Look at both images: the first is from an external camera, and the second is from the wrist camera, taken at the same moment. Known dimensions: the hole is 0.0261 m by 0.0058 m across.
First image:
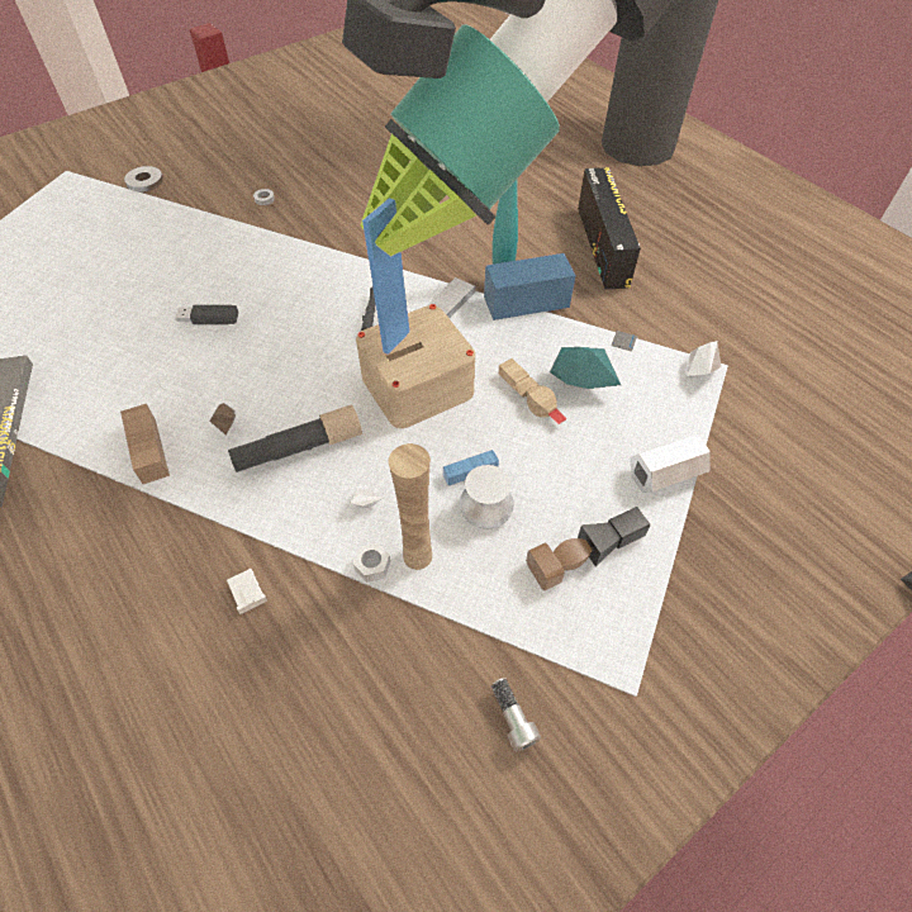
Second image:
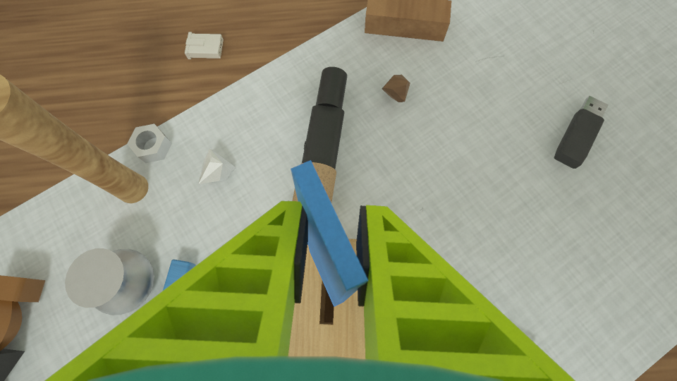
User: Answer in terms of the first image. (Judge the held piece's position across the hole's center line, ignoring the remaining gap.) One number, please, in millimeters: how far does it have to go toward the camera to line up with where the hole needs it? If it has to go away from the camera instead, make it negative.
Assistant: -2.8 mm

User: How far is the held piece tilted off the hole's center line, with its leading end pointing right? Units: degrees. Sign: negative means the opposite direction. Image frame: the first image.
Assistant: 2

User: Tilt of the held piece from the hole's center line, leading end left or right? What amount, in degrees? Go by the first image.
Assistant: right, 2 degrees

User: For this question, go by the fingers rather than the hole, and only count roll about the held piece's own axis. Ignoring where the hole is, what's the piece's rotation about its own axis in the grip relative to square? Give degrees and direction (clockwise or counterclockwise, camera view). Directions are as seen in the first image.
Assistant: 28° counterclockwise

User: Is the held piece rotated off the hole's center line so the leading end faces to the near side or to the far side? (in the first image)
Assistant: near side

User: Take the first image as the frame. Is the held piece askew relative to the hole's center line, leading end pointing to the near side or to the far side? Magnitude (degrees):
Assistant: near side, 2 degrees

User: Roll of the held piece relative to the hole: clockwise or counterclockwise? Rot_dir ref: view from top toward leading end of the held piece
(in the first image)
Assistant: counterclockwise

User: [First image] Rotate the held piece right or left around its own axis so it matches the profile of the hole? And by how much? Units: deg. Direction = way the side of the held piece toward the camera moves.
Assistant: left, 28 degrees

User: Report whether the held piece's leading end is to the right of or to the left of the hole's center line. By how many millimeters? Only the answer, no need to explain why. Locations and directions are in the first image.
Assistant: left, 5.0 mm

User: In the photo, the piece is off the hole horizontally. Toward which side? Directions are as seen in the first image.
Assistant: The left side
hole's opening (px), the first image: [405, 351]
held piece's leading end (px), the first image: [396, 342]
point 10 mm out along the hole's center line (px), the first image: [404, 340]
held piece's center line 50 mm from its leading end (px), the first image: [388, 280]
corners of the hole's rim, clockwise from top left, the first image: [385, 355], [420, 341], [424, 347], [389, 361]
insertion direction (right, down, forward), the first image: [0.00, 0.58, 0.82]
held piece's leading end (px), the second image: [326, 276]
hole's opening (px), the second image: [327, 292]
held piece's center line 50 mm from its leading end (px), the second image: [326, 259]
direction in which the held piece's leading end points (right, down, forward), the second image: [-0.03, 0.31, 0.95]
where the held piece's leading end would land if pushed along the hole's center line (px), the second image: [327, 279]
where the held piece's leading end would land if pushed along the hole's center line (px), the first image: [397, 354]

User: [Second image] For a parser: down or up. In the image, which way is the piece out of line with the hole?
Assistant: up

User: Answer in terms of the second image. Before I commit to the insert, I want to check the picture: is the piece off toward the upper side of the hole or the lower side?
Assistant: It's off toward the upper side in the picture.
